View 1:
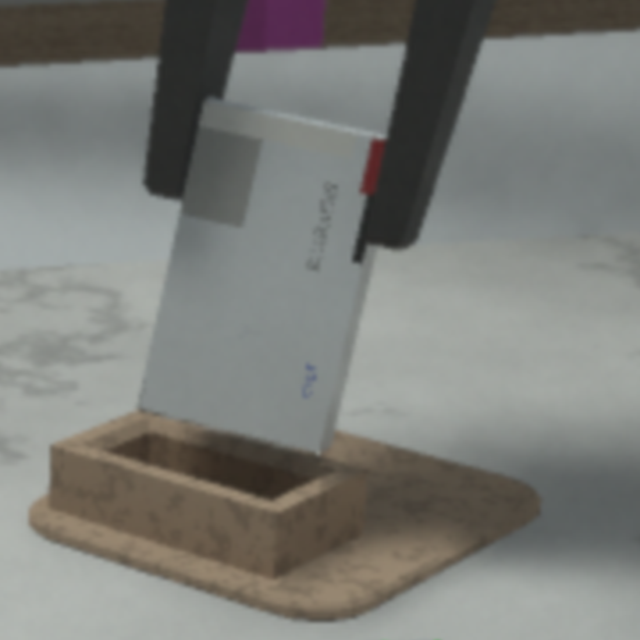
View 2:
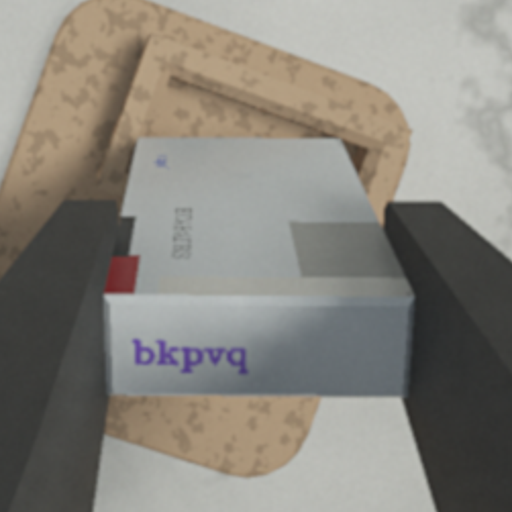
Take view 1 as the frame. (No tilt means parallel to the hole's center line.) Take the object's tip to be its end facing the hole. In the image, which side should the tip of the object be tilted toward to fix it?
Right
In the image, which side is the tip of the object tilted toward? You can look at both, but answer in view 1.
Left
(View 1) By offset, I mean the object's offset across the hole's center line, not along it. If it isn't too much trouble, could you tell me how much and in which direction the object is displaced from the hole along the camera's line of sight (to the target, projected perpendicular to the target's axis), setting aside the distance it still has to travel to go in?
0.8 mm away from the camera
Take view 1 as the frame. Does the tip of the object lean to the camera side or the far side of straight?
It leans to the camera side, by 12.3°.
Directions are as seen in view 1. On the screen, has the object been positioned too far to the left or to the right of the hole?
It has been positioned too far to the right.
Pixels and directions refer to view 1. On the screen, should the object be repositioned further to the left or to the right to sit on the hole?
It should be repositioned further to the left.
